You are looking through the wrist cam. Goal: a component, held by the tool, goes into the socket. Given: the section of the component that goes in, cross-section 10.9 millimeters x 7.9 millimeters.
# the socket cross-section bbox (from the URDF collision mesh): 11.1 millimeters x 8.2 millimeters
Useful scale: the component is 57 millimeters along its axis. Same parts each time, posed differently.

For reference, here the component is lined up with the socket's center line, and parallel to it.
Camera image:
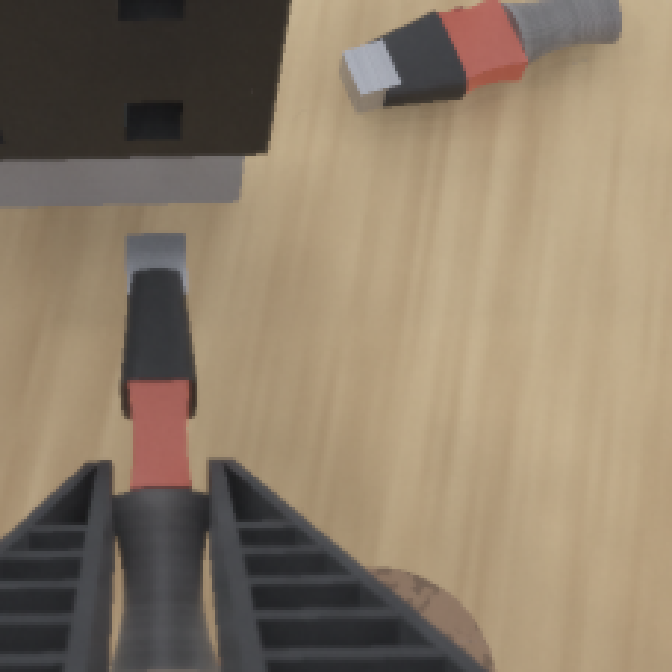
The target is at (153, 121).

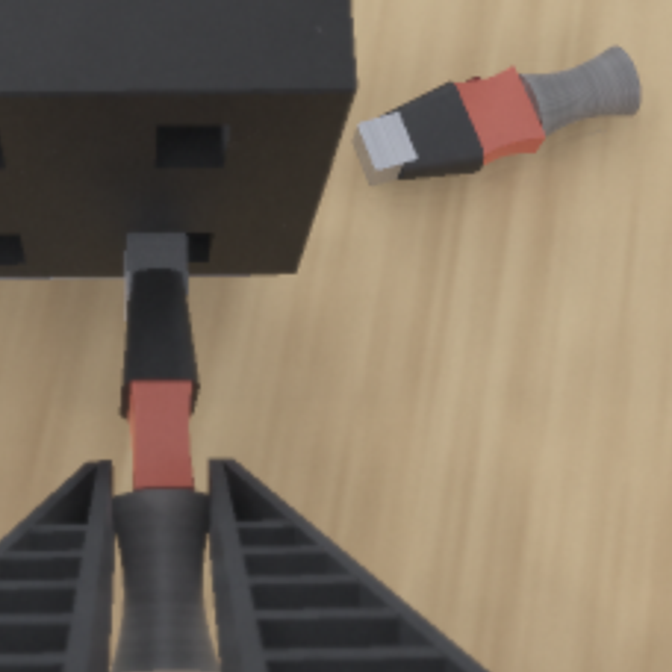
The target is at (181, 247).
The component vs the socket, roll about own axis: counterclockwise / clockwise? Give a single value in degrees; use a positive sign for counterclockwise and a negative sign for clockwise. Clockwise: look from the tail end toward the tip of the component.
-2

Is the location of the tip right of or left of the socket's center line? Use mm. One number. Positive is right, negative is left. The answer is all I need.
-4

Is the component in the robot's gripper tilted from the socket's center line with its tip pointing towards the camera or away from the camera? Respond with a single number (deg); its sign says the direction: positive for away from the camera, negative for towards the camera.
2

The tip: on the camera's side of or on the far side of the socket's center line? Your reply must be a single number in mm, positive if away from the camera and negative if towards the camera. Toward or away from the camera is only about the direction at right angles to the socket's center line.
-1
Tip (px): (154, 248)
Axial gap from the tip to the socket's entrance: 0 mm

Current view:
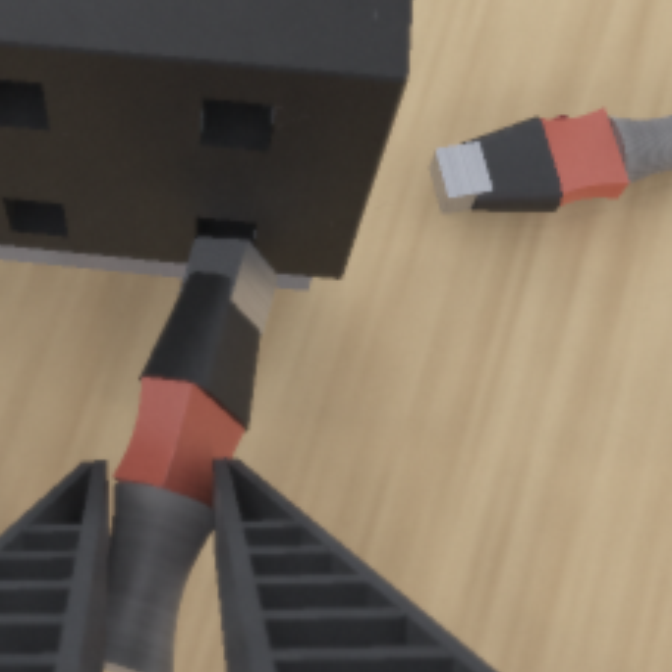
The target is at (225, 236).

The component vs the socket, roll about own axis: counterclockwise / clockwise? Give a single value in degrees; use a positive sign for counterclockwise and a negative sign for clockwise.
27

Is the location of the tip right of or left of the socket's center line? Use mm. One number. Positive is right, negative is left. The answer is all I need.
2

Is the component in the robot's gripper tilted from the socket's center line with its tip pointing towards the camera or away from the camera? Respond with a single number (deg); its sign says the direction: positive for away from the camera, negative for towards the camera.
-1

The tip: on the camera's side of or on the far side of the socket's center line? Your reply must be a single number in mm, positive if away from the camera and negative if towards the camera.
2
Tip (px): (237, 256)
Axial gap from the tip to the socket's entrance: 2 mm

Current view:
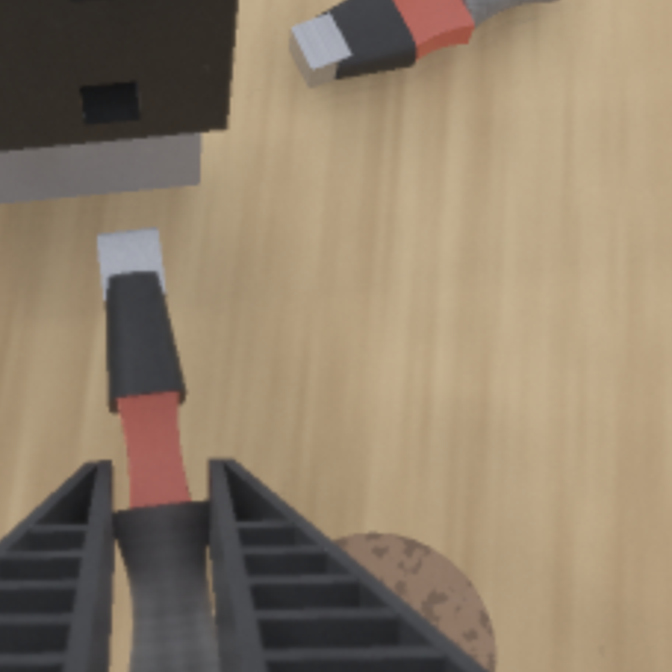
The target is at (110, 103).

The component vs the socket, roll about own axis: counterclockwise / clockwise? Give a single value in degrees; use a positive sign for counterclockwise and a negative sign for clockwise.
0

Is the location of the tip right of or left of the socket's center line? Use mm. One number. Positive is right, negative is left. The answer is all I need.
0

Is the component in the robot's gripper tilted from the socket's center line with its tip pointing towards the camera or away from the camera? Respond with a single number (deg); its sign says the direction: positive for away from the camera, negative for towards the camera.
-10

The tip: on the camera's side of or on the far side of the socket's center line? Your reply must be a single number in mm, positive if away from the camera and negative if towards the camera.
-5
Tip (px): (127, 240)
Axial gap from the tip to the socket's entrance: 23 mm

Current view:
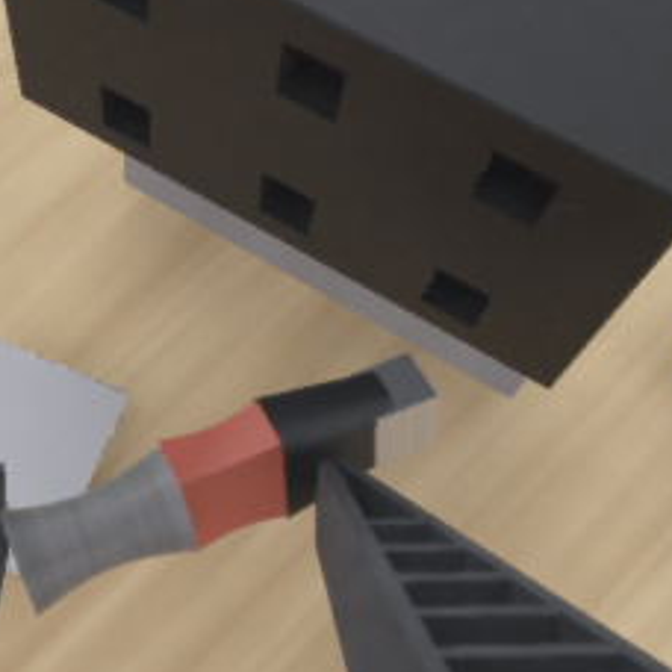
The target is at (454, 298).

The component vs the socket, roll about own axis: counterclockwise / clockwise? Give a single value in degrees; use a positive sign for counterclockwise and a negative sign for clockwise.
19

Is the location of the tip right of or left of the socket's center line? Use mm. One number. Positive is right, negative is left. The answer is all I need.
3

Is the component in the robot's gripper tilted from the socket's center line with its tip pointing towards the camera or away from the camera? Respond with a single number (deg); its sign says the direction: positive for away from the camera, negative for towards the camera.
1

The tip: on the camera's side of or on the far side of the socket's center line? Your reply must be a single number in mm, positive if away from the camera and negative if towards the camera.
4
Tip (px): (422, 398)
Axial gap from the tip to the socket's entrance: 13 mm

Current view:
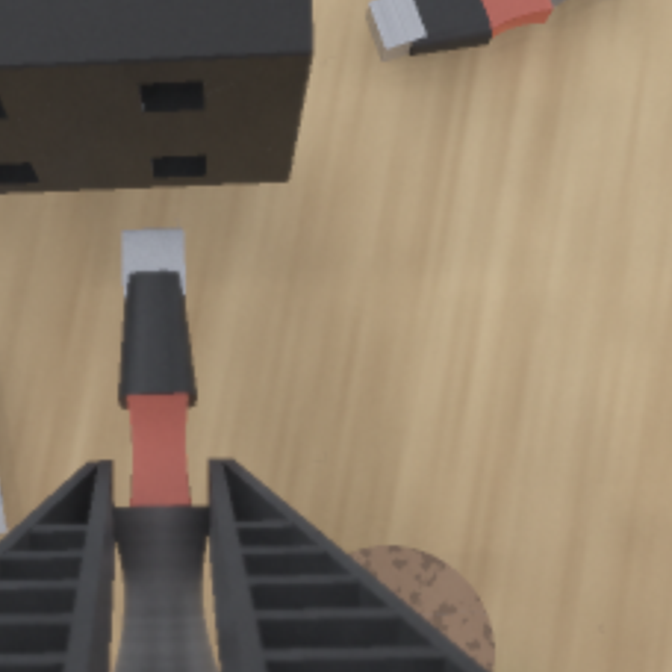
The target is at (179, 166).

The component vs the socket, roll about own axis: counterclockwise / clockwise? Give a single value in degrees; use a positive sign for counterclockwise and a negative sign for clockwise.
-2

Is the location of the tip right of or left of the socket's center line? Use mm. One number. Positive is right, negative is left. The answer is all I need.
-4

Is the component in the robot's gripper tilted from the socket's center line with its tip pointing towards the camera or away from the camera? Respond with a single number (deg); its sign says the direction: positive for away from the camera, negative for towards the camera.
0

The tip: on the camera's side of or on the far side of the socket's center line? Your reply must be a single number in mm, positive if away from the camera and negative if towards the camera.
-23
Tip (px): (152, 238)
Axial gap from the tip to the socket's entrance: 16 mm

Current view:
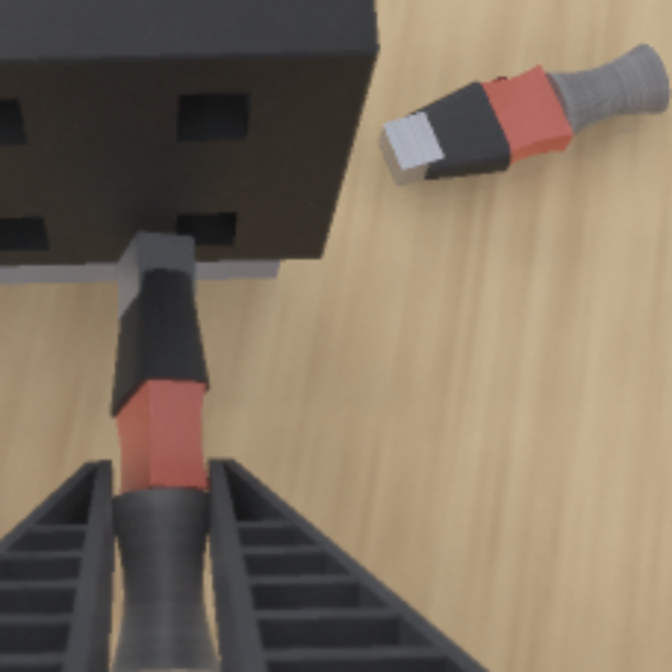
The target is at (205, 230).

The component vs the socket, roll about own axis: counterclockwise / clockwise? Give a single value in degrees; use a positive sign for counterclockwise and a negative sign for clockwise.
-16

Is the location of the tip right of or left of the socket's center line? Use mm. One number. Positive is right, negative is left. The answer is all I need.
-7

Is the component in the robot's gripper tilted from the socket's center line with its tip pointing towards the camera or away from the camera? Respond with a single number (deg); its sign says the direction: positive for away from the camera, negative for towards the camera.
0

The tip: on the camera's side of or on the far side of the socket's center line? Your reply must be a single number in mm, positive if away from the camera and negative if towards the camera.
1
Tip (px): (154, 249)
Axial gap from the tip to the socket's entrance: 2 mm

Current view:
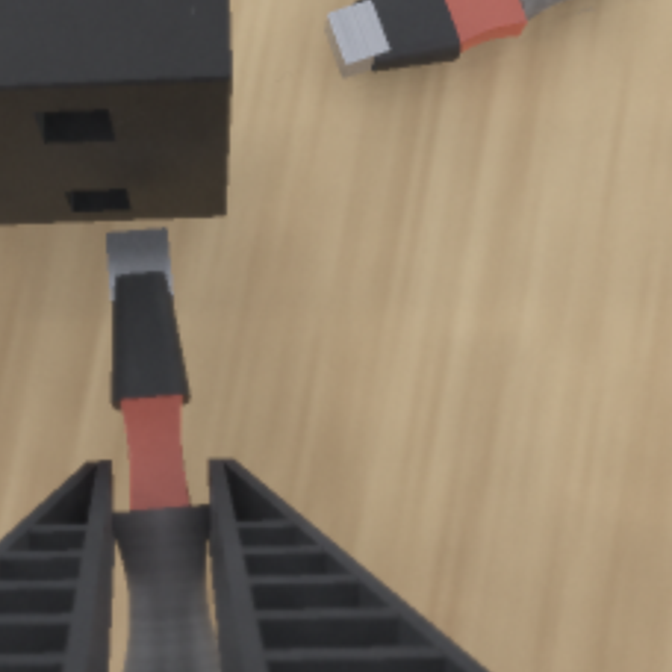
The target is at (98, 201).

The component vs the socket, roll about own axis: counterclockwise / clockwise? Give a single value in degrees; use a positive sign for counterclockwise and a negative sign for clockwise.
-2

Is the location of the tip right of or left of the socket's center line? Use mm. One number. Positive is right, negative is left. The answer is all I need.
5

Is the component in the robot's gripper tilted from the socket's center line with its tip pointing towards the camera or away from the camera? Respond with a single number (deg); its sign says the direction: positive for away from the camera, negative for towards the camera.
-2

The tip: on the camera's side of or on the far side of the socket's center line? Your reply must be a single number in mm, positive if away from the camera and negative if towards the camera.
-2
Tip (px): (136, 238)
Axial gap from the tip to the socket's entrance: 6 mm
